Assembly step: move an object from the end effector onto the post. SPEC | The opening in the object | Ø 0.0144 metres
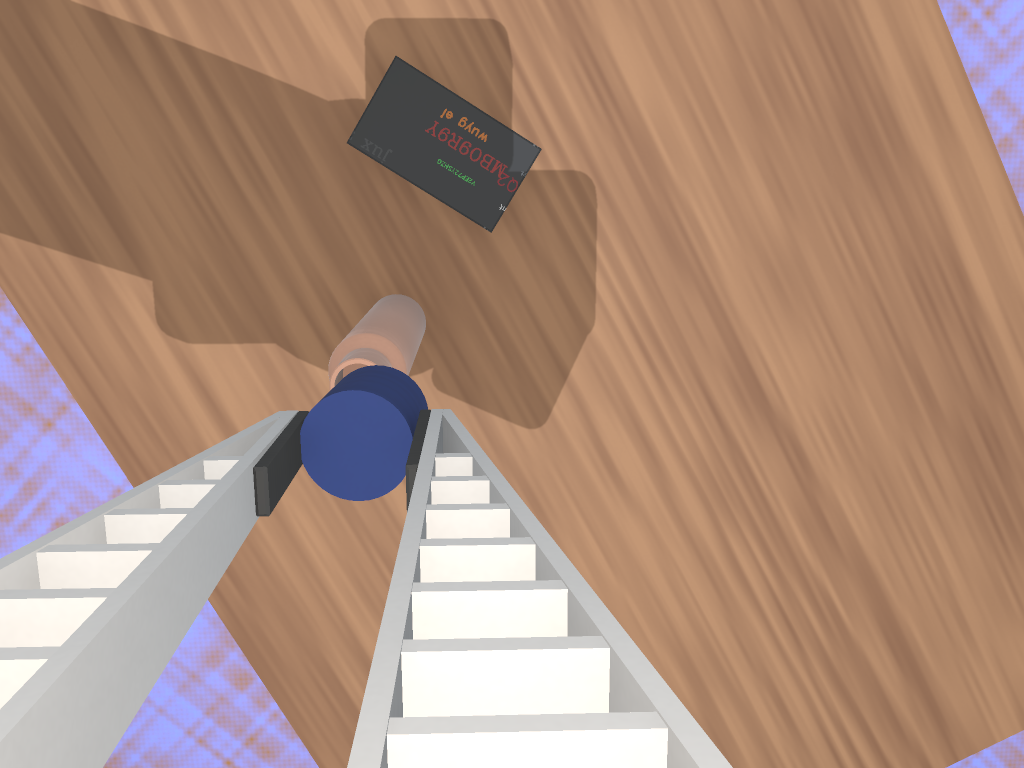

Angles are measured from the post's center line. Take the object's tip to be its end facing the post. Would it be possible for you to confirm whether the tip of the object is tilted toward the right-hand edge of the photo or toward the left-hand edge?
It is tilted toward the right-hand edge.
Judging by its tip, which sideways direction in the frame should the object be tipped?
Left
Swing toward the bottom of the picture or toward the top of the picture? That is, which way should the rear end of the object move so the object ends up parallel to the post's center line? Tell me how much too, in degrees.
0 deg
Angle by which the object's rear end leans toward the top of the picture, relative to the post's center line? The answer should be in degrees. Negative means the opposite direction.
0
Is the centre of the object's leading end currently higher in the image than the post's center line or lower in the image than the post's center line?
Higher
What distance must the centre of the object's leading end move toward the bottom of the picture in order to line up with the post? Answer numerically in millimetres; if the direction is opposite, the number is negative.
+5.7
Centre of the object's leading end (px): (378, 414)
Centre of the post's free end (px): (358, 387)
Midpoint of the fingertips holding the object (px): (365, 429)
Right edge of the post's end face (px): (387, 386)
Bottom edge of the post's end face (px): (359, 415)
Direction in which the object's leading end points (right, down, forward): [0.03, -0.21, 0.98]
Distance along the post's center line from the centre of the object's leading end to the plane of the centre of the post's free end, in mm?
Can't tell exactly when looking along the axis: roughly 47 to 69 mm. A look from the side would help.
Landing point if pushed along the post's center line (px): (402, 361)
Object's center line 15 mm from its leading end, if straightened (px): (368, 437)
